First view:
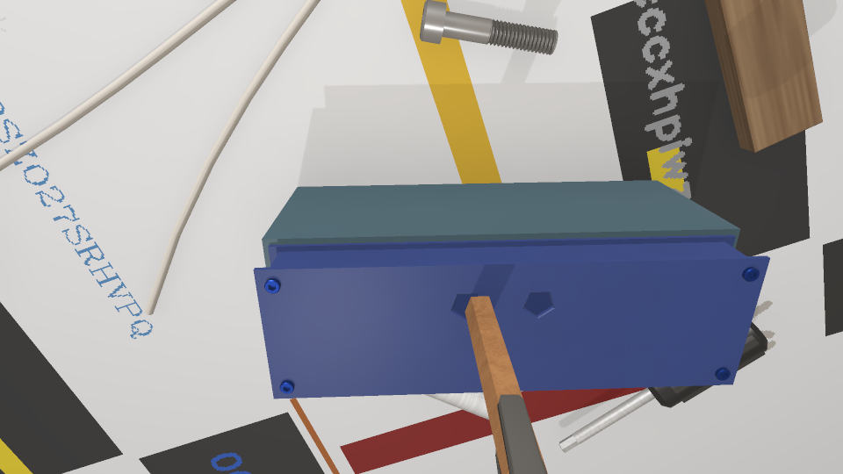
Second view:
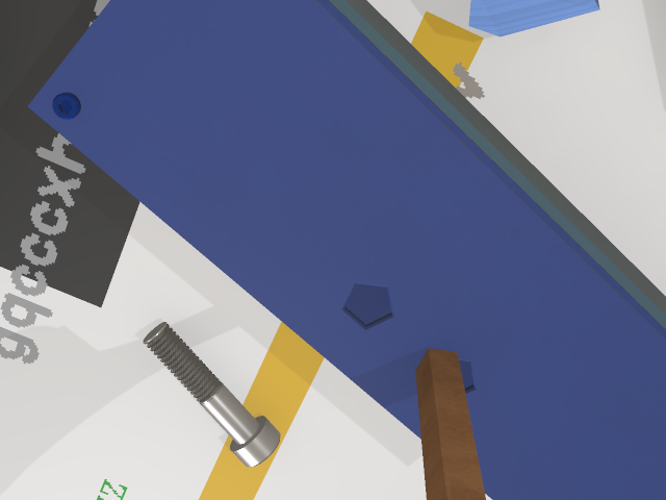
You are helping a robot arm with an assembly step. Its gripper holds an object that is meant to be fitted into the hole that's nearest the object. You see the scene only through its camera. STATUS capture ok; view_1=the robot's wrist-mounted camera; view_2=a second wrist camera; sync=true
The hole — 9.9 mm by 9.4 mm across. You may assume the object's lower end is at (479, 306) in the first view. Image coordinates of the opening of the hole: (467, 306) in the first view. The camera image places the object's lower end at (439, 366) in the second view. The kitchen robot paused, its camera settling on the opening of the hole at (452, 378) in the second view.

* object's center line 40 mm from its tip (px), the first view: (502, 386)
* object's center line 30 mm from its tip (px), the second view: (452, 453)
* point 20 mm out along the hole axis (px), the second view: (462, 433)
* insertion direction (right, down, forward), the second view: [0.05, -0.36, 0.93]
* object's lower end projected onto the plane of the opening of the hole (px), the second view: (439, 365)
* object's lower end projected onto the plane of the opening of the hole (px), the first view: (479, 306)
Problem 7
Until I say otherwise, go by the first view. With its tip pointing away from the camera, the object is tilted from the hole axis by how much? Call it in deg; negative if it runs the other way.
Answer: 0
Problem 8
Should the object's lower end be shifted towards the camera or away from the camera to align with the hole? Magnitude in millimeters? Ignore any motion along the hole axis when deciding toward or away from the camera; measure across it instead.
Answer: towards, 1 mm
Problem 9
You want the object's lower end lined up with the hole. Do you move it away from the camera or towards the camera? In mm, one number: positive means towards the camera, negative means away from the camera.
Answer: 1
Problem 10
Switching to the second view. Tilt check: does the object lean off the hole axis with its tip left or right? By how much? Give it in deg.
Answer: 0°
